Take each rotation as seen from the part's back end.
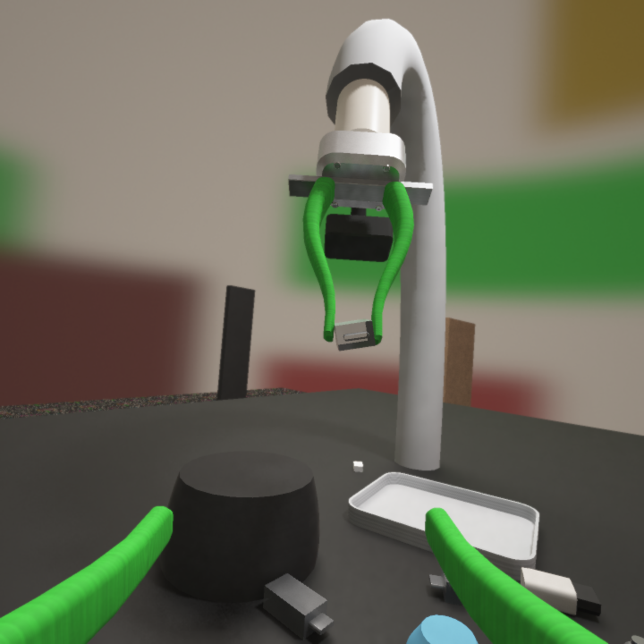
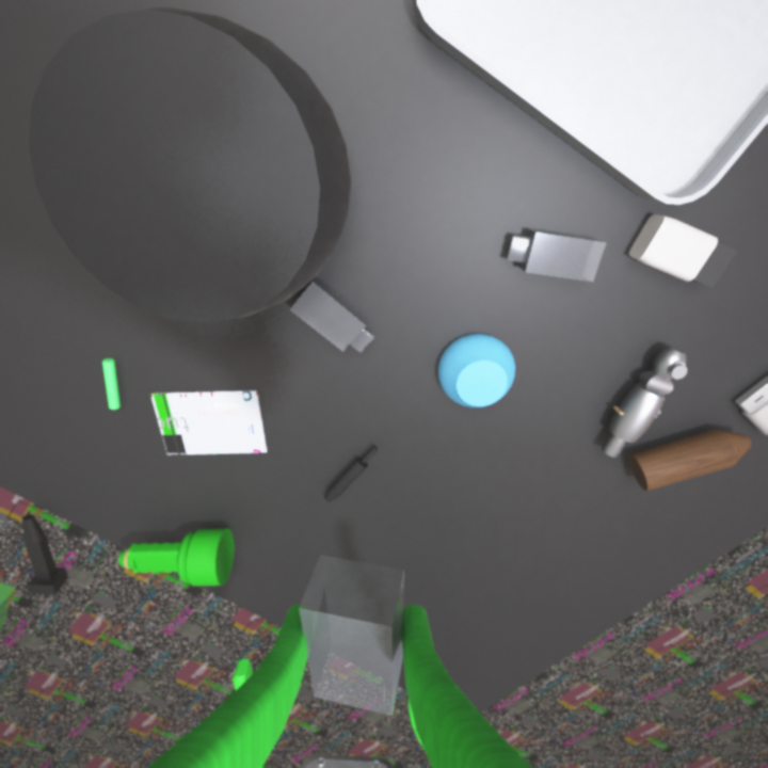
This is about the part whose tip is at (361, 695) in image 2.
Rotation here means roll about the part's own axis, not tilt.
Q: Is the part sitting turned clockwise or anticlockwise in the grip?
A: Clockwise
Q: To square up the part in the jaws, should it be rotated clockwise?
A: No
